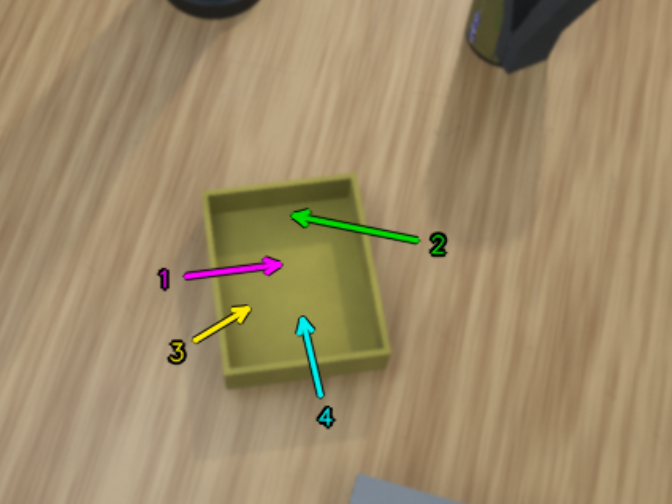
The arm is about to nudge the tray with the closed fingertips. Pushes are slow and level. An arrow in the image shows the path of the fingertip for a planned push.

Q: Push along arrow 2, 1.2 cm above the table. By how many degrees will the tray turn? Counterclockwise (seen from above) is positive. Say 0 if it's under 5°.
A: 33
